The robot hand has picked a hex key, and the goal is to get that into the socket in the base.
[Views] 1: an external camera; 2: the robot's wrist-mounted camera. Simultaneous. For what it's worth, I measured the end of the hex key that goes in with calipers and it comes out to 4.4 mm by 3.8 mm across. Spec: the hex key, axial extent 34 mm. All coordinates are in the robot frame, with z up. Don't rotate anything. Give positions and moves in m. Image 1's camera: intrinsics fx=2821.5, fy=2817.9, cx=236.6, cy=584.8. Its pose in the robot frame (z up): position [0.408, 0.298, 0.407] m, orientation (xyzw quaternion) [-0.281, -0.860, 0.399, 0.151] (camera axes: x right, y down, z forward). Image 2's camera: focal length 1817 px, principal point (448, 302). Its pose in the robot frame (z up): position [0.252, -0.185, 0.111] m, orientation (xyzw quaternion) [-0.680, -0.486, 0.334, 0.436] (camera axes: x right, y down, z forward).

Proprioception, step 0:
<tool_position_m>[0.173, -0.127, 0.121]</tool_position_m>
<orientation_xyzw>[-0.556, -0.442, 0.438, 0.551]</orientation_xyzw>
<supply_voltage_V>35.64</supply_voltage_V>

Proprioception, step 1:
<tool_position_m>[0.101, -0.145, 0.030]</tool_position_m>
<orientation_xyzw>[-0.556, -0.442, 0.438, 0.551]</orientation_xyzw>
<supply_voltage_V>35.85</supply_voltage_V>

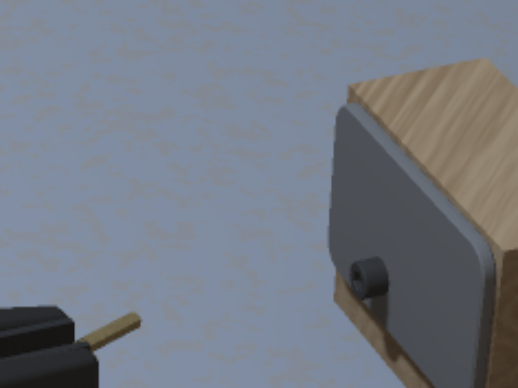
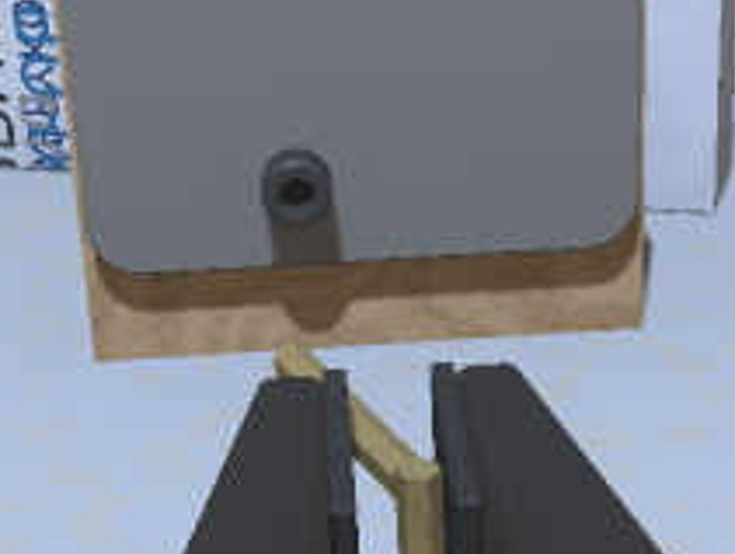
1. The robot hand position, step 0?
[0.173, -0.127, 0.121]
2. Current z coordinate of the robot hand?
0.030
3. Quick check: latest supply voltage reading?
35.85 V
